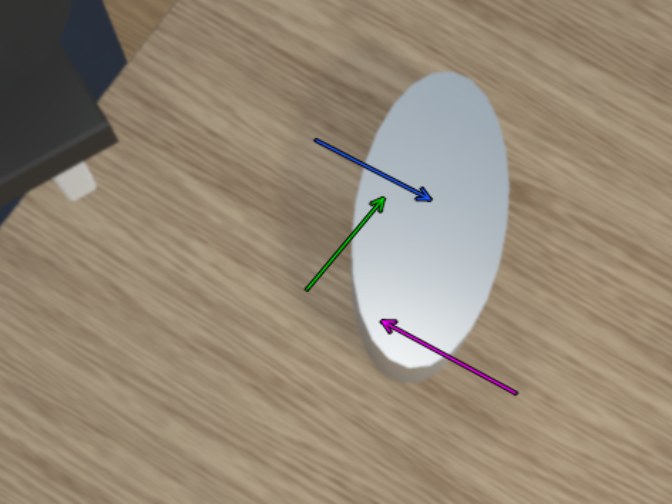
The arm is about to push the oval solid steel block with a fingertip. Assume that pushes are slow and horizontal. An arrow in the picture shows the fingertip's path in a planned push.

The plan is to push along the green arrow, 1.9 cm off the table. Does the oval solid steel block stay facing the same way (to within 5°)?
No
